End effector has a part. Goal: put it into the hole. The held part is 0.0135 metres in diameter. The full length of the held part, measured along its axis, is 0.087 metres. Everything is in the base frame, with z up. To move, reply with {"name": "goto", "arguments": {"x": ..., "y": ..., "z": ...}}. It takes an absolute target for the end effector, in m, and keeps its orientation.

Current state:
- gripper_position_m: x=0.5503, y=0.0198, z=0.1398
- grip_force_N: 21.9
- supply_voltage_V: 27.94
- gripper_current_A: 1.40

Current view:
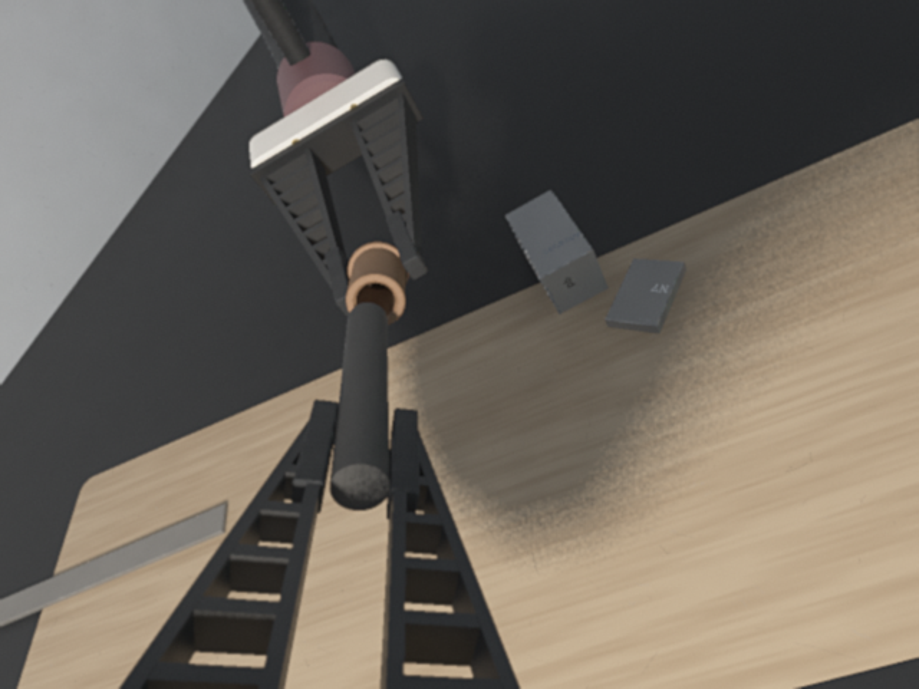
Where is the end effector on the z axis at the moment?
0.1398 m
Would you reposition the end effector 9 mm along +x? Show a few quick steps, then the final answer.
Now at x=0.5503, y=0.0198, z=0.1398
Move by x=0.0090, y=0.0000, z=0.0000
x: 0.5503 + 0.0090 = 0.5593
y: 0.0198 + 0.0000 = 0.0198
z: 0.1398 + 0.0000 = 0.1398
Final answer: {"name": "goto", "arguments": {"x": 0.5593, "y": 0.0198, "z": 0.1398}}
